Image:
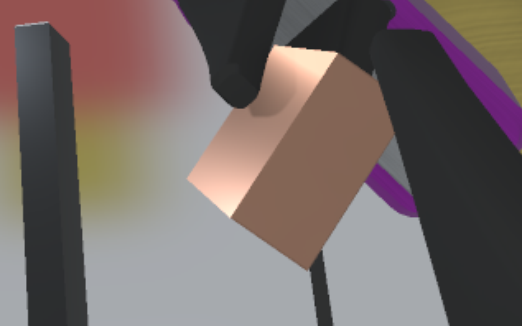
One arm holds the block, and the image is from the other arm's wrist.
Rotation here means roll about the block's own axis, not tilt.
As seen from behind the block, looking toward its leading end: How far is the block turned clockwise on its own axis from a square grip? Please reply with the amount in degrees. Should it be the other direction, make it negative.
+8

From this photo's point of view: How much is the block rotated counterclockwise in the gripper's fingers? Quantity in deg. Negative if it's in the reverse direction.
+8
